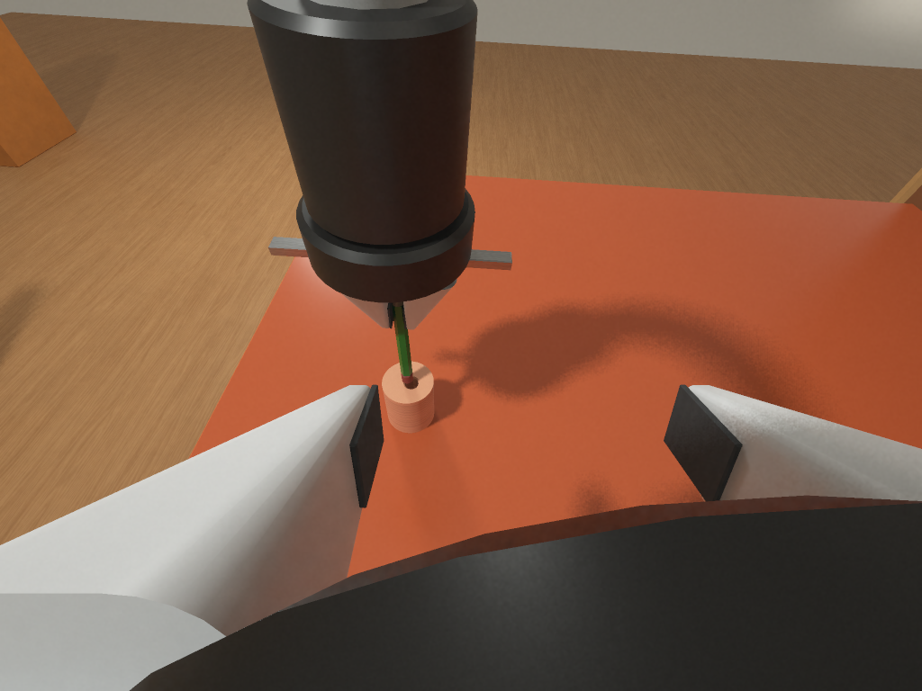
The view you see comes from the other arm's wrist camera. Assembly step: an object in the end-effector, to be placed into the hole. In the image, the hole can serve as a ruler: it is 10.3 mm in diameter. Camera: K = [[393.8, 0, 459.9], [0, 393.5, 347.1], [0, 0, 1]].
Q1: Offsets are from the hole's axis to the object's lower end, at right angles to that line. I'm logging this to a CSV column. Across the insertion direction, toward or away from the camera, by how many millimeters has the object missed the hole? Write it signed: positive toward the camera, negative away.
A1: -2
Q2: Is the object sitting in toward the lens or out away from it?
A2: out
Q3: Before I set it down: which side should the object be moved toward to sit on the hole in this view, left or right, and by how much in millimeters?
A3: Right, 3 millimeters
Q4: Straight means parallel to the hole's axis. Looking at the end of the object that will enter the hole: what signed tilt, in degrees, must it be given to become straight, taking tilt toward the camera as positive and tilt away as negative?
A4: -5°
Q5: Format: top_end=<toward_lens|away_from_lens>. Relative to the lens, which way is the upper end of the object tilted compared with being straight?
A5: top_end=away_from_lens
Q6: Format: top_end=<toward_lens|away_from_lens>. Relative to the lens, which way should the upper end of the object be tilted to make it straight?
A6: top_end=toward_lens
